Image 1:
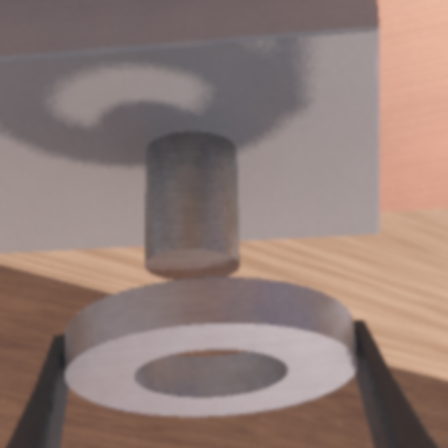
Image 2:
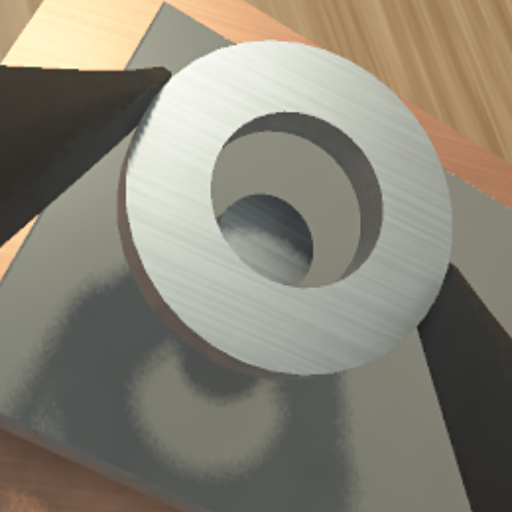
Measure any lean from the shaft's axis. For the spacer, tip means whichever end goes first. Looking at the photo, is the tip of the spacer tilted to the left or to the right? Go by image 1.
To the left.
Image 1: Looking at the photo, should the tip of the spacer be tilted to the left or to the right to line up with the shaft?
To the right.
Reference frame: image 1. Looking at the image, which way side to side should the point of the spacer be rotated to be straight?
Right
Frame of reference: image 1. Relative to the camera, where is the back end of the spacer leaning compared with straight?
Toward the camera
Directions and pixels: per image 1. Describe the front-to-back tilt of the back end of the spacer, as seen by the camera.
Leaning toward the camera
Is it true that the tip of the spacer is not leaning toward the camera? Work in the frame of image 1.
Yes
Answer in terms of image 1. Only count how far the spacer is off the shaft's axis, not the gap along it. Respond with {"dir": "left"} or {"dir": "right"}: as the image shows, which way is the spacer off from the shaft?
{"dir": "right"}
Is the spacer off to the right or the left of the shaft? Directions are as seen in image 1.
It's off to the right.
